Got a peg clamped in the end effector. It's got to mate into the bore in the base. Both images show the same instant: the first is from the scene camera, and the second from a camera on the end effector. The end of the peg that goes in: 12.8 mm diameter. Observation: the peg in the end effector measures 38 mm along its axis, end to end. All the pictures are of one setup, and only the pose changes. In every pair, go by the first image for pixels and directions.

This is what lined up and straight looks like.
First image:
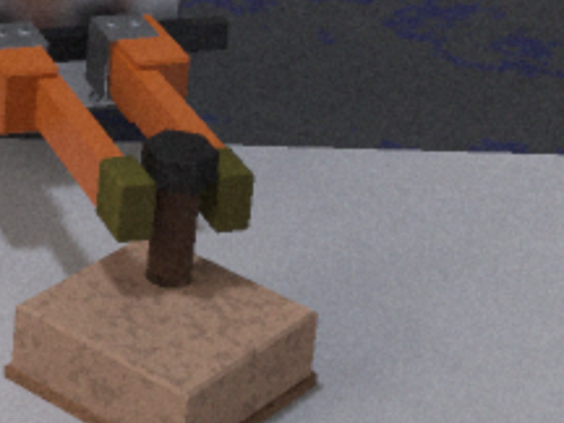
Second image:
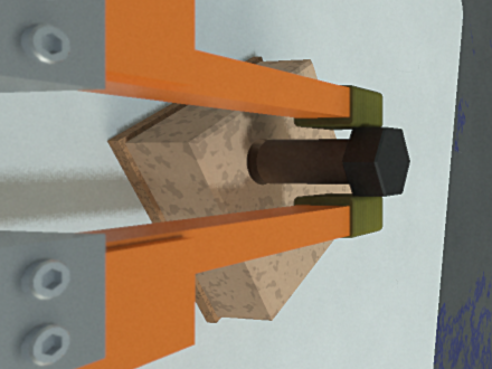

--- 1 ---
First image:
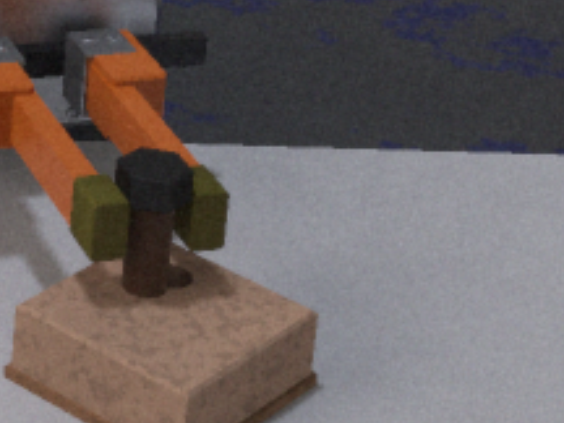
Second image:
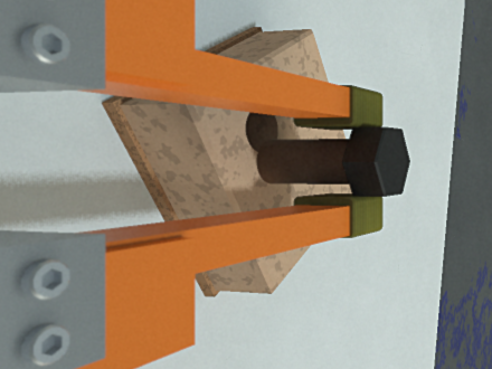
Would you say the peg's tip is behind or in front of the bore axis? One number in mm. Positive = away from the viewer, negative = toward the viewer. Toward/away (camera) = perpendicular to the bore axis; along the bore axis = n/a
-7
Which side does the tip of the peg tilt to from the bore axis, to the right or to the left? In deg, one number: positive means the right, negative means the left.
0.0
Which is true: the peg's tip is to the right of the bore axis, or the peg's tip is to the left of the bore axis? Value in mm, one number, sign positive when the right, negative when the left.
-7
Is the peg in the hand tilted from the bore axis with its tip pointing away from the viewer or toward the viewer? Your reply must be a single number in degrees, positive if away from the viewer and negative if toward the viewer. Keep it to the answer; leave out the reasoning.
0.0

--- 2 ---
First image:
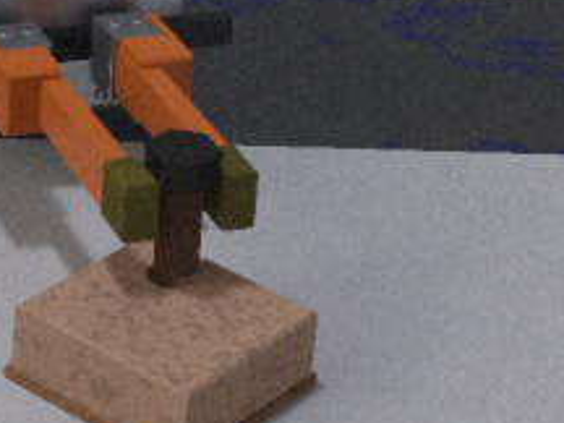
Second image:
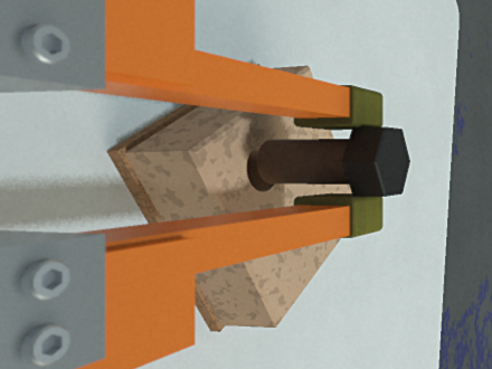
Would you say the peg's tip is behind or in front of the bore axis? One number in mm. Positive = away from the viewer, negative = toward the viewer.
1
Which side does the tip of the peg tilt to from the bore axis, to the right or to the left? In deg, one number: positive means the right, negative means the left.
1.4
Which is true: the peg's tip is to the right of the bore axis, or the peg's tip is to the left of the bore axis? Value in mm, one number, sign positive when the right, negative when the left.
2
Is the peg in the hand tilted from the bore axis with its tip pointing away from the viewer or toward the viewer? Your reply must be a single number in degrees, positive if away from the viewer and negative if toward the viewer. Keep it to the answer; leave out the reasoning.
0.7

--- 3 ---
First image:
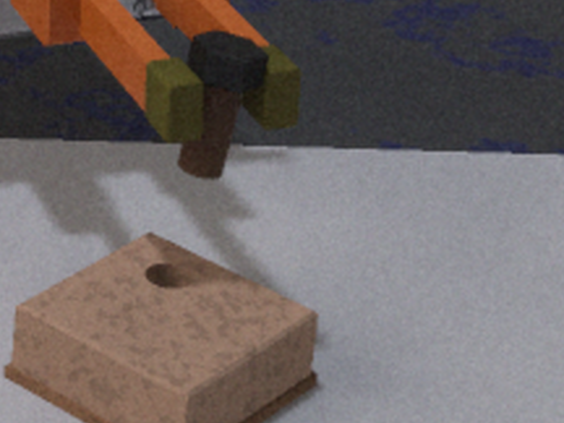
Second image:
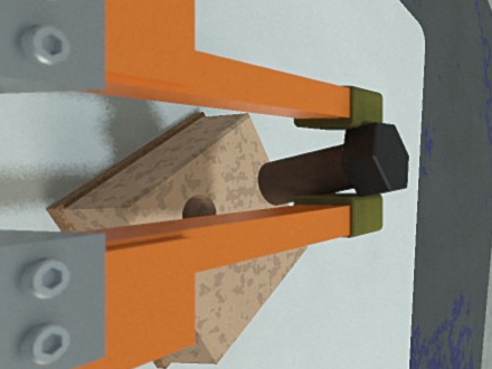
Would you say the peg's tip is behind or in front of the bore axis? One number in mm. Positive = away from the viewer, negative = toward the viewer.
9
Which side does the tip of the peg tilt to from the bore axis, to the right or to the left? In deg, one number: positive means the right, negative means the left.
-8.0
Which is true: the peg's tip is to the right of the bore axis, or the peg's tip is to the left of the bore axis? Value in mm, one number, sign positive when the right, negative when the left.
6
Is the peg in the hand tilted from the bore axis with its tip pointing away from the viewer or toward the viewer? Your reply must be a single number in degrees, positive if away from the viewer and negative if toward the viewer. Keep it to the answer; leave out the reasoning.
-4.2

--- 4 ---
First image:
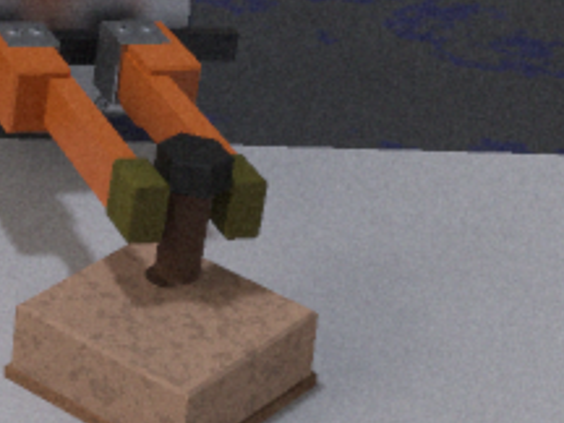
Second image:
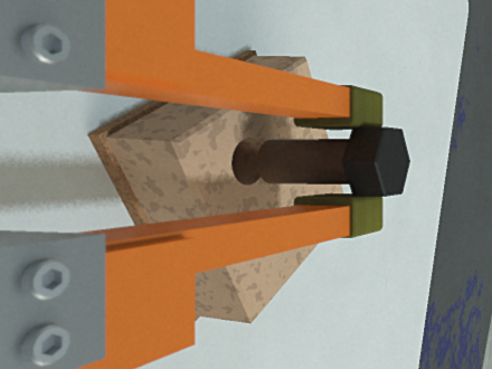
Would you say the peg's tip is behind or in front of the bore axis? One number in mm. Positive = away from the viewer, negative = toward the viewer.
-4
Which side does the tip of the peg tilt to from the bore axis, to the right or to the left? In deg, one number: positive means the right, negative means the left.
-3.0
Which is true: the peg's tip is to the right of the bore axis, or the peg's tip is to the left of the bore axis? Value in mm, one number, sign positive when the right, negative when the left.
2
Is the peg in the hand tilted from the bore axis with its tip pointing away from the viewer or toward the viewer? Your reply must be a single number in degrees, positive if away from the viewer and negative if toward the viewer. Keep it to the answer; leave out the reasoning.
-1.3

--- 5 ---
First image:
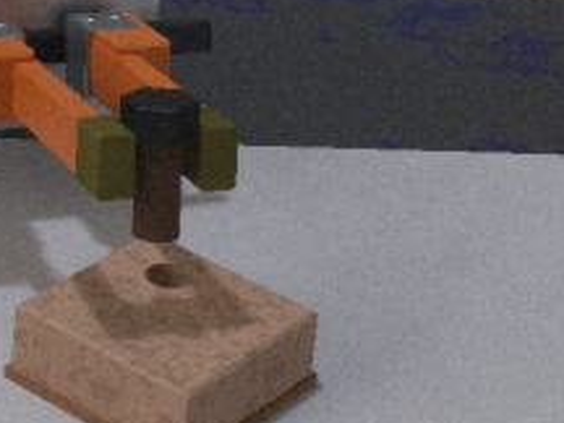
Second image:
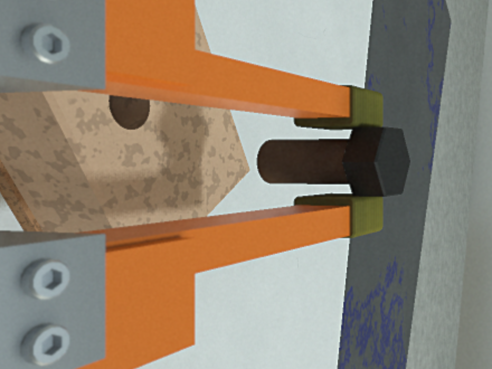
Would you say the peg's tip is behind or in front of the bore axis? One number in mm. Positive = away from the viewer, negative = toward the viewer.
-24
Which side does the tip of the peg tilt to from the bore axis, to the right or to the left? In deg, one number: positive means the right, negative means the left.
3.3
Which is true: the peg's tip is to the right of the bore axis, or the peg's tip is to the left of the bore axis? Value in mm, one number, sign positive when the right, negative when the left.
-4
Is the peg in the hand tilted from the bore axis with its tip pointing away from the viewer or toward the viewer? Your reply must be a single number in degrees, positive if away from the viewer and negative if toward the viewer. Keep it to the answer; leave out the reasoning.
-7.7
